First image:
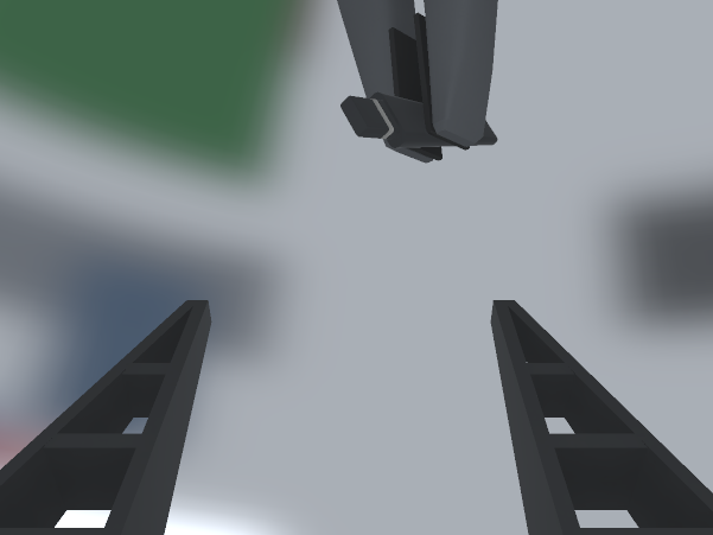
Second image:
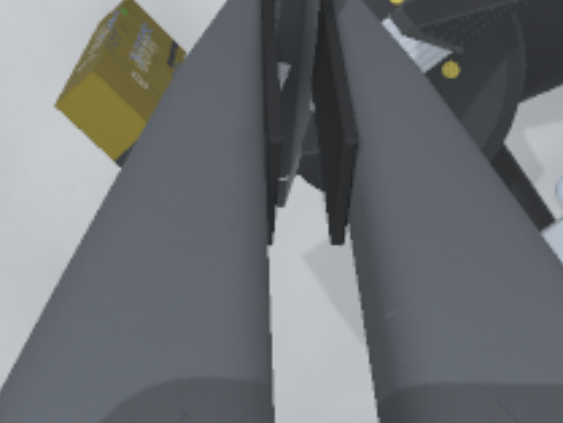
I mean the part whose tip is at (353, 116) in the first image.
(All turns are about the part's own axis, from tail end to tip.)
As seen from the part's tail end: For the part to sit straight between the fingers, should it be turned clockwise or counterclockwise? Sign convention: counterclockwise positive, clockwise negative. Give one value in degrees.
18
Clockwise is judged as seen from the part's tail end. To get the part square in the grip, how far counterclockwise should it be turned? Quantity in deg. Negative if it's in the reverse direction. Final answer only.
18
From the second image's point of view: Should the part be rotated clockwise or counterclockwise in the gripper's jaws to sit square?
Counterclockwise
